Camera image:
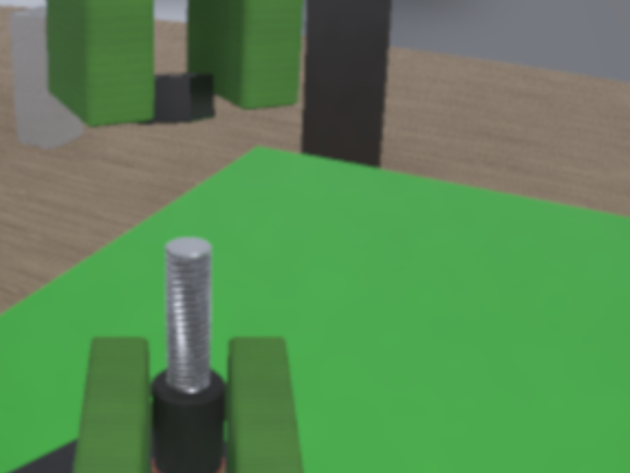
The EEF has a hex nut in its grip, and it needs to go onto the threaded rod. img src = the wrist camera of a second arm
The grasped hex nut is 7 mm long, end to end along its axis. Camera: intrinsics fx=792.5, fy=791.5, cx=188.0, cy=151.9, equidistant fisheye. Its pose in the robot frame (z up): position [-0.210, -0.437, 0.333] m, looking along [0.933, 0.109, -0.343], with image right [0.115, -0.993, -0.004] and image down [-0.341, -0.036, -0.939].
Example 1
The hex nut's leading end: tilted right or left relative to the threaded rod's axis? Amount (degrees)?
Right, 2 deg

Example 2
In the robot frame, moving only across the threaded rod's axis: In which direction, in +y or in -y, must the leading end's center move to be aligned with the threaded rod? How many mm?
-y, 3 mm

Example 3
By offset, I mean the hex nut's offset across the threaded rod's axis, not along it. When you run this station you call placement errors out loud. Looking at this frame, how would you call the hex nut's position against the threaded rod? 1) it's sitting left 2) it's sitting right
1

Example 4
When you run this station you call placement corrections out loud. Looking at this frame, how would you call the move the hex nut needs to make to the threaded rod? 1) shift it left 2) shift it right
2

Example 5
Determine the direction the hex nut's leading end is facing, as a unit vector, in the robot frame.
[-0.20, -0.06, -0.98]

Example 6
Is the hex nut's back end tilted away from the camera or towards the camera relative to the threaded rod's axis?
Away

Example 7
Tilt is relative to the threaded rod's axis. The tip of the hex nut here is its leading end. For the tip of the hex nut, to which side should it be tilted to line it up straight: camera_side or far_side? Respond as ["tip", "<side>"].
["tip", "far_side"]

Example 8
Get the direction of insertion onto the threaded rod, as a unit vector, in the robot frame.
[-0.06, 0.00, -1.00]

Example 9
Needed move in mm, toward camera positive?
-4 mm

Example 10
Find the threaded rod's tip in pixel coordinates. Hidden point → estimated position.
(188, 246)

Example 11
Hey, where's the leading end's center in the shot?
(166, 120)

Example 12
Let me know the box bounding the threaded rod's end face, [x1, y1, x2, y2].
[165, 237, 211, 255]

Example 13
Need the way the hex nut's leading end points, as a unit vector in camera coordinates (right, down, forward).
[0.04, 0.99, 0.14]

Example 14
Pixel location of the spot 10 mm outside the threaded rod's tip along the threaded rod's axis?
(188, 189)

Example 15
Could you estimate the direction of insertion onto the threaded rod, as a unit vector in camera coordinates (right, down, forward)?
[0.00, 0.96, 0.28]

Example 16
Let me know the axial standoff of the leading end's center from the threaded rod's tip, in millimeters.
23 mm

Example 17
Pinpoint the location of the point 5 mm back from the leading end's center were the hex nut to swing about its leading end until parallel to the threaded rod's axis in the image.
(166, 87)

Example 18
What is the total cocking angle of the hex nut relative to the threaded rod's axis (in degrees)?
9 deg
